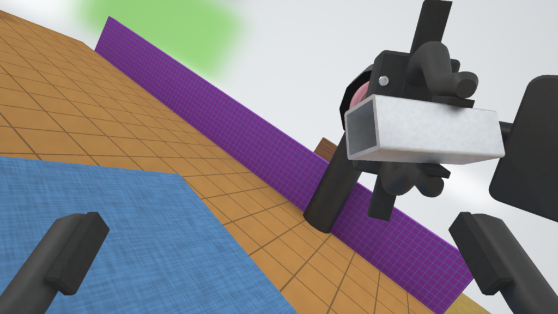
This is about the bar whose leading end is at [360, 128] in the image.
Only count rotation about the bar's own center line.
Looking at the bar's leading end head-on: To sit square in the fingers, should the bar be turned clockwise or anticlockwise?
Clockwise

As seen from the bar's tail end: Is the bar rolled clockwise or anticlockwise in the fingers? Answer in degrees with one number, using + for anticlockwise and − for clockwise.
-29
